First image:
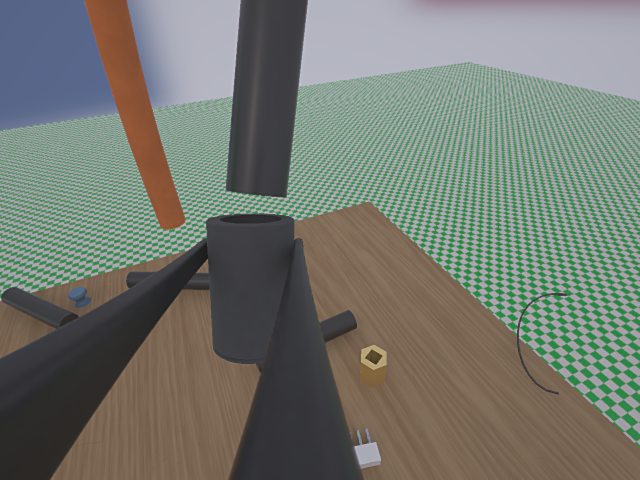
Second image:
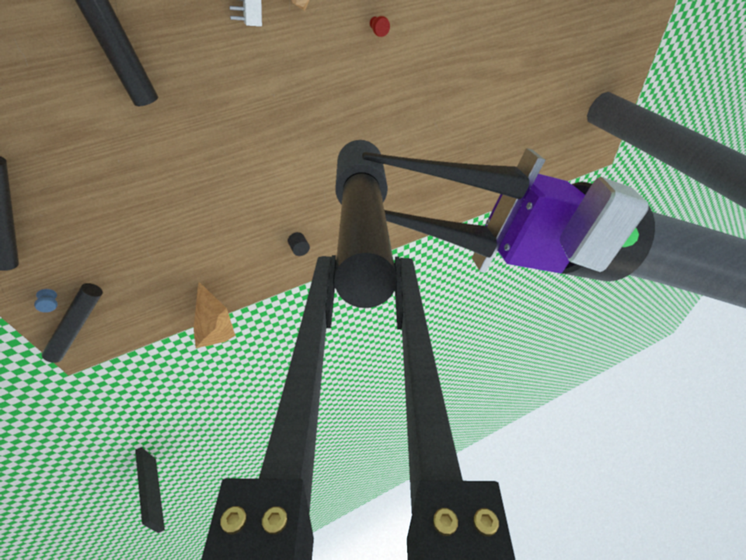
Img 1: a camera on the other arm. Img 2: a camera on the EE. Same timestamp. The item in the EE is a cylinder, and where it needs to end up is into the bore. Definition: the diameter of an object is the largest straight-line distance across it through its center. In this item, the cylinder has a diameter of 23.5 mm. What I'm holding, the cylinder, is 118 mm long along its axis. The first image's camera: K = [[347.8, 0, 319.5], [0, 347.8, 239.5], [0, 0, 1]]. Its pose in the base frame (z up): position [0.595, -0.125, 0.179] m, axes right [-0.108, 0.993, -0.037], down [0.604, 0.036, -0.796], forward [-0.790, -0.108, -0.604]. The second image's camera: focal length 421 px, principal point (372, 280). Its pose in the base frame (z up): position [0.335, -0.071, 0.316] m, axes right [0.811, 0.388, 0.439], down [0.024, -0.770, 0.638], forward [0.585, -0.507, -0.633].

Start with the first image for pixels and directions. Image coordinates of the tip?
(256, 193)
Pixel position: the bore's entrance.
(251, 218)
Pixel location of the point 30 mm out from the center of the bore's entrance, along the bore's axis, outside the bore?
(248, 139)
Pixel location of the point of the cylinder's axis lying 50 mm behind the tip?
(269, 56)
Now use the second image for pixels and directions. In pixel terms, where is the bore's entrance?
(361, 190)
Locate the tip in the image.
(361, 192)
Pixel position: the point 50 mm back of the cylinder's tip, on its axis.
(363, 219)
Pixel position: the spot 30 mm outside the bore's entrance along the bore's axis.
(362, 210)
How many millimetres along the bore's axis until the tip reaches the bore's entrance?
10 mm
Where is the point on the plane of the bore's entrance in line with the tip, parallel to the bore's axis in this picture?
(361, 186)
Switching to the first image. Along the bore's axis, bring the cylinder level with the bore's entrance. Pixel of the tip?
(257, 218)
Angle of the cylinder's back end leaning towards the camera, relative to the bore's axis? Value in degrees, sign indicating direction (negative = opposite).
-1
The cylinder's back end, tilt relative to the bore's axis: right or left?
Right
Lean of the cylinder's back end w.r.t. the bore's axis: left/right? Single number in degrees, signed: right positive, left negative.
7
